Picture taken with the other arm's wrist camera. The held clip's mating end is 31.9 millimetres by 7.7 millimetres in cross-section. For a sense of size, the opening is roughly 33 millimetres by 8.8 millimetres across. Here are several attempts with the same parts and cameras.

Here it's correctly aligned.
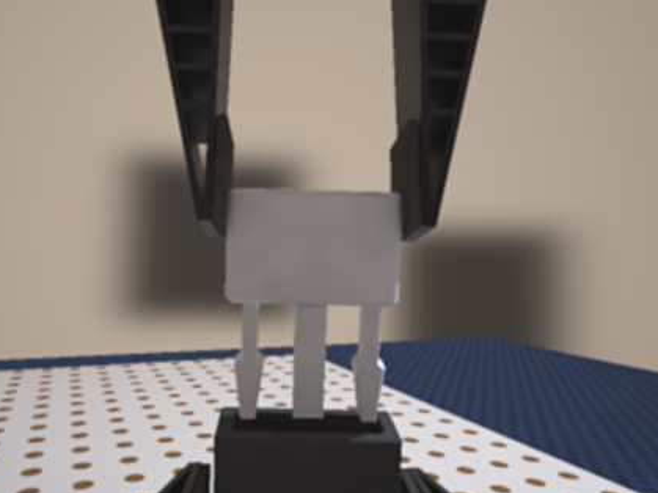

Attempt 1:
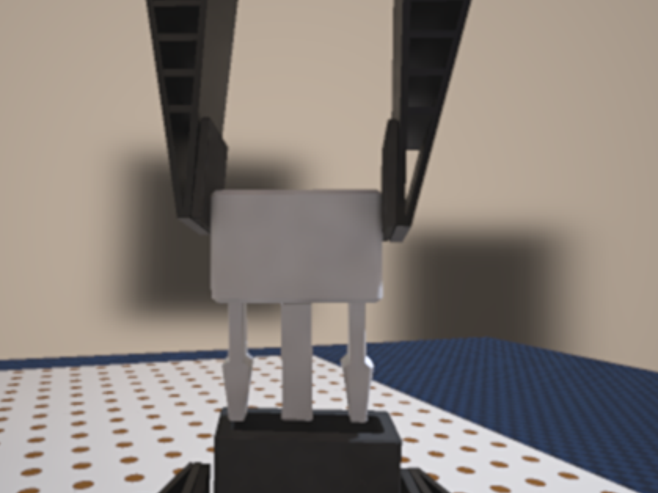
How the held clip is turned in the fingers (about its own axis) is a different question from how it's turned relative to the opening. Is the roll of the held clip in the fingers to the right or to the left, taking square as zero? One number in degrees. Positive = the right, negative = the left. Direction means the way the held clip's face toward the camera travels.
5

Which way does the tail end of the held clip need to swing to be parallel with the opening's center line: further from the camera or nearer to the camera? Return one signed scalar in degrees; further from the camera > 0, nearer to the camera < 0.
-4

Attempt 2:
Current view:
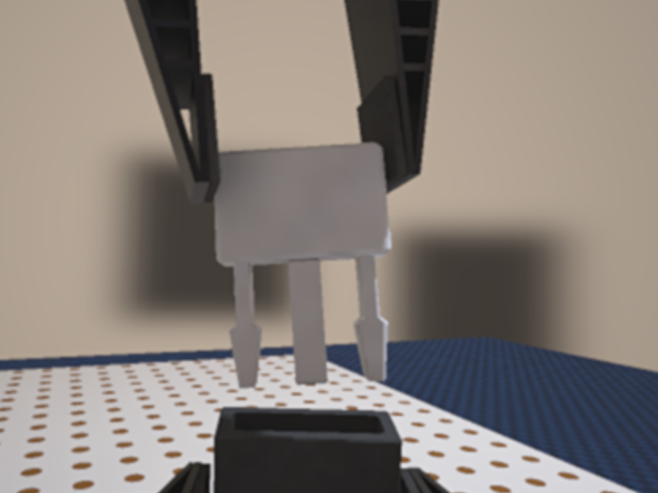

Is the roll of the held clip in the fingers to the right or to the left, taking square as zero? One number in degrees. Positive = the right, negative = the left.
-14

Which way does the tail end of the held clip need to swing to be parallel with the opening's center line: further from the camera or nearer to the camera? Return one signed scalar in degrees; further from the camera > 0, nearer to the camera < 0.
-13

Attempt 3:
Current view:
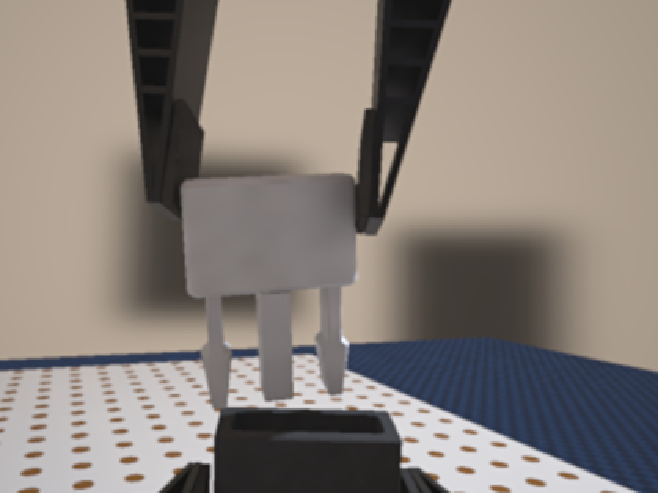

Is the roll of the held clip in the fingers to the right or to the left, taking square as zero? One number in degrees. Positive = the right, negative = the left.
16

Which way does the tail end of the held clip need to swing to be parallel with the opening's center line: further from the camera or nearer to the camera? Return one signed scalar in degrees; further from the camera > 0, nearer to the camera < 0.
5
